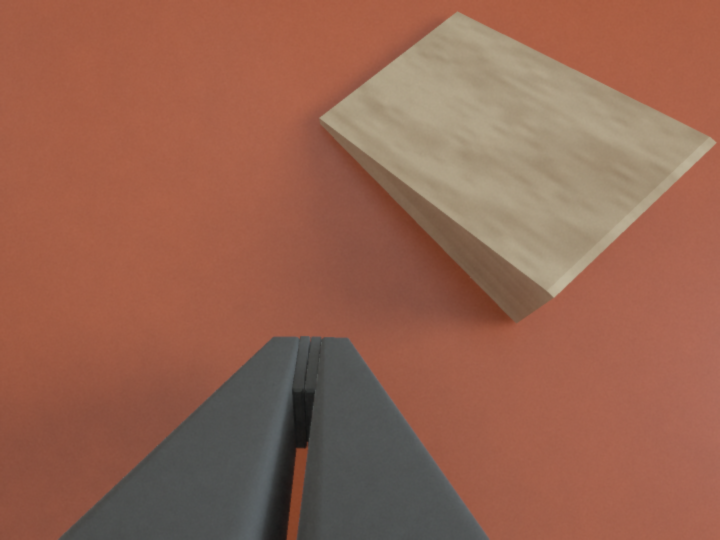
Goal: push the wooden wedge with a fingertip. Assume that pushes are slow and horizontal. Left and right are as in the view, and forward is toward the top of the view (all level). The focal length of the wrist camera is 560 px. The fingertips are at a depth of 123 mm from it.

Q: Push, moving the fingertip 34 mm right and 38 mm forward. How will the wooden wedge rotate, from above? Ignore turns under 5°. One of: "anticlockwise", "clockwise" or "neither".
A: neither

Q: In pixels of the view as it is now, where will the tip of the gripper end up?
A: (456, 205)
